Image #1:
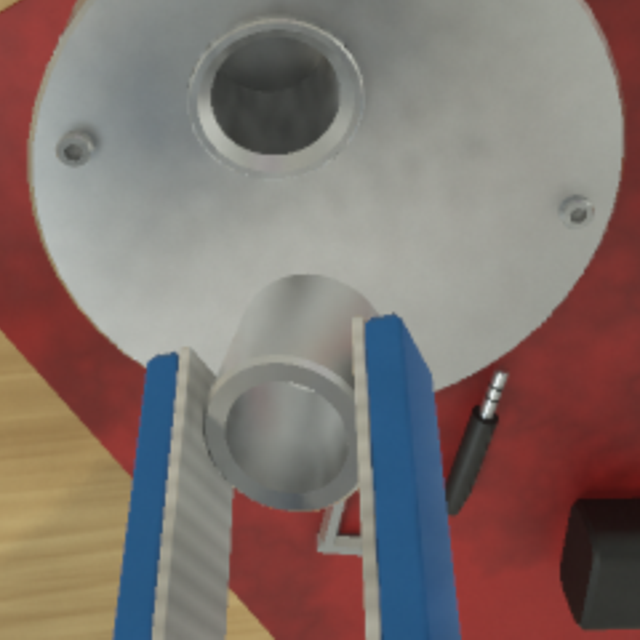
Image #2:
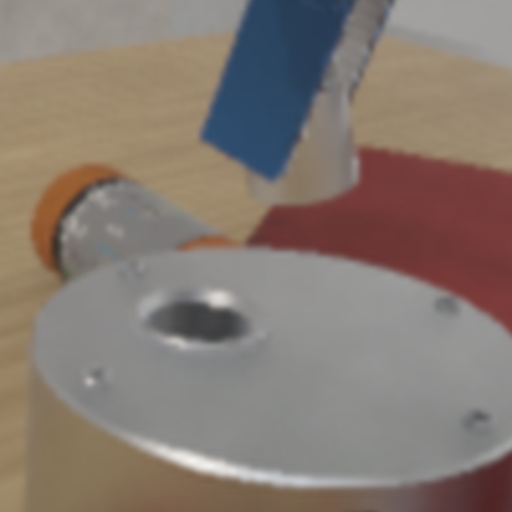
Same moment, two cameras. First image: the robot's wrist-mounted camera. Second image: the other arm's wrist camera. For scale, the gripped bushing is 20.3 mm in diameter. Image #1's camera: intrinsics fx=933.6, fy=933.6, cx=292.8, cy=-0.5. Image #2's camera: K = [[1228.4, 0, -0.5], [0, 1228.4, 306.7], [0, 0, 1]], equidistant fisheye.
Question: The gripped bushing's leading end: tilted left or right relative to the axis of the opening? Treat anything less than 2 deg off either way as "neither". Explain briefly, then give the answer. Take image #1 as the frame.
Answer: Leading end at (313, 343)
10 mm back along its center line: (300, 388)
If it were straight, that would be at (320, 398)
The difference has a component of 18.6 px left
At about 8.07 px/mm, that's 18.6 / 8.07 = 2.3 mm
Its back end leans asin(2.3 / 10) = 13° that way, so its leading end points right
Final answer: right
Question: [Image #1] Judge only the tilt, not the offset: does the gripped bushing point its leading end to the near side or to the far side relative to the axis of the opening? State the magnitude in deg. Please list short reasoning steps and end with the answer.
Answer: Leading end at (313, 343)
10 mm back along its center line: (300, 388)
If it were straight, that would be at (320, 398)
The difference has a component of 10.1 px to the near side
At about 6.45 px/mm, that's 10.1 / 6.45 = 1.6 mm
Its back end leans asin(1.6 / 10) = 9° that way, so its leading end points to the far side
Final answer: far side, 9 deg
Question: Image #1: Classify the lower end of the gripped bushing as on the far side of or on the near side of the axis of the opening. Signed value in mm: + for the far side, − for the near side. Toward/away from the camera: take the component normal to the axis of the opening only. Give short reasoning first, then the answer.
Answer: Image #1: leading end at (313, 343), opening at (276, 102)
Image #2: leading end at (303, 181), opening at (200, 314)
Let g be the gap along the axis, d the offset away from image #1's camera, and s the offset to the right in image #1
s ≈ 1.0 mm
In image #1 it looks 32.5 mm out along the axis: 0.44 g + 0.9 d - 0.01 s = 32.5
In image #2 it looks 25.4 mm out along the axis: 0.91 g - 0.25 d + 0.32 s = 25.4
Solving: g = 33.0 mm, d = 20.0 mm
Final answer: 20.0
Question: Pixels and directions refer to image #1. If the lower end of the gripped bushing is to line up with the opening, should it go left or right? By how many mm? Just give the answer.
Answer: left, 1.0 mm
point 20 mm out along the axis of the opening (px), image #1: (283, 165)
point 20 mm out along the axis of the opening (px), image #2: (209, 219)
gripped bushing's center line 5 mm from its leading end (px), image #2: (299, 155)
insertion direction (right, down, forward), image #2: [-0.02, 0.91, 0.41]
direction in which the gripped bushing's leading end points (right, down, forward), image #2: [0.26, 0.87, 0.43]
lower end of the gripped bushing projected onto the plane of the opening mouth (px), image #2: (283, 347)
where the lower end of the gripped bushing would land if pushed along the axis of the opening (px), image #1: (295, 209)
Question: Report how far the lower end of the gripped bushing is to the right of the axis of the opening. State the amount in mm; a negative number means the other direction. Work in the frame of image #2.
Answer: 16.8
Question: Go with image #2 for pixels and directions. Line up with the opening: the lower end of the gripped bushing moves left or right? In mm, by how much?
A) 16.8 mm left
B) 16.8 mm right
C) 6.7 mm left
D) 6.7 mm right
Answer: A
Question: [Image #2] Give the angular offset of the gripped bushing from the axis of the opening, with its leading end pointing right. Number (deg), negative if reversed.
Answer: 15
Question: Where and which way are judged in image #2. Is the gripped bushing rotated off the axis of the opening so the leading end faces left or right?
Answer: right
